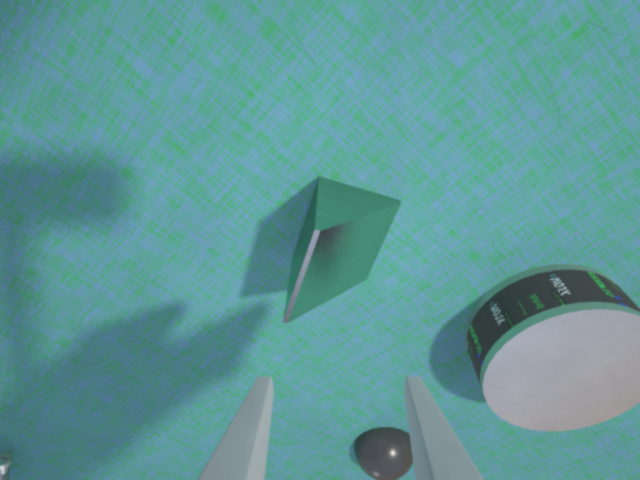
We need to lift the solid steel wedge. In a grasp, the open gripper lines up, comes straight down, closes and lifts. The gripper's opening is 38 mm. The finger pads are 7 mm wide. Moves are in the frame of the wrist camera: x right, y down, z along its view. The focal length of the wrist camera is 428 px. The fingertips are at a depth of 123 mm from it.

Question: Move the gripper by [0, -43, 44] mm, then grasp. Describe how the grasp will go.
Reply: It swings in the fingers, since they grip too far from its center of mass.
